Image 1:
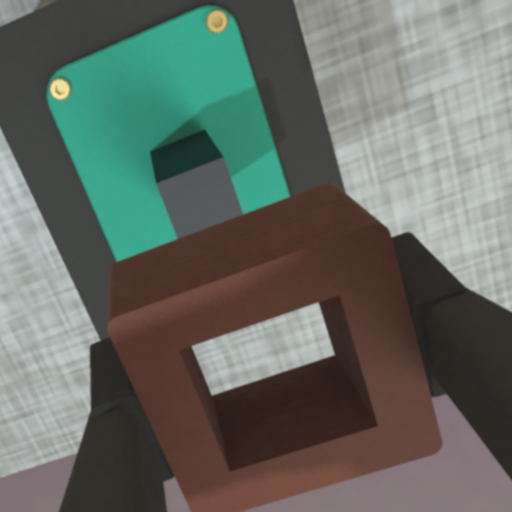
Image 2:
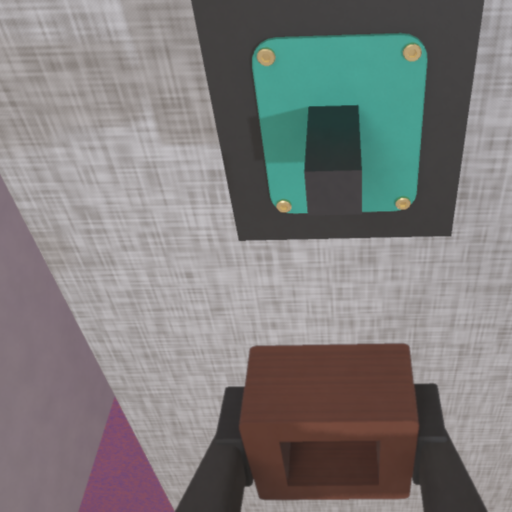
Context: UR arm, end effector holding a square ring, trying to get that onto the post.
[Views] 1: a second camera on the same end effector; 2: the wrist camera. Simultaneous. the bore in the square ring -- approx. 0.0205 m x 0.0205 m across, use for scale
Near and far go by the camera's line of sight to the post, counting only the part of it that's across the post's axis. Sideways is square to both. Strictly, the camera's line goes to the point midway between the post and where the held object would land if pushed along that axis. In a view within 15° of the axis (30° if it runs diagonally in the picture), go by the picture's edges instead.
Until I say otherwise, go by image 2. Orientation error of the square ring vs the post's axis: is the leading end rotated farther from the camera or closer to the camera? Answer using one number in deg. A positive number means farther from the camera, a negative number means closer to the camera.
0
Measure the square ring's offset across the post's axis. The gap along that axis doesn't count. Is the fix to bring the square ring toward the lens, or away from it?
Toward the lens, 1.6 mm.
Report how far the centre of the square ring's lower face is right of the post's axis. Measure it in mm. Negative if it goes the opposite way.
-0.3
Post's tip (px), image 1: (201, 202)
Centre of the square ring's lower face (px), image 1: (253, 322)
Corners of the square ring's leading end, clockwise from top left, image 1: (106, 264), (336, 178), (390, 376), (184, 442)
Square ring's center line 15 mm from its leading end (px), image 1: (274, 373)
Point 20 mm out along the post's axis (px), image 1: (211, 227)
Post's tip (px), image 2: (333, 193)
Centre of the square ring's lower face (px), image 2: (331, 388)
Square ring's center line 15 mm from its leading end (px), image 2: (331, 448)
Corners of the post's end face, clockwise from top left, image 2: (304, 171), (362, 170), (362, 214), (307, 215)
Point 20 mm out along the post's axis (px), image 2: (333, 235)
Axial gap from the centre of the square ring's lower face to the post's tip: 71.5 mm
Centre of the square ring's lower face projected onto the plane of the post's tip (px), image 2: (333, 197)
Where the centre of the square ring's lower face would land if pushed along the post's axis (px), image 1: (200, 196)
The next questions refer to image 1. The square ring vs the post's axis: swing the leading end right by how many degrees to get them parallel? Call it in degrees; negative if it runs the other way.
0
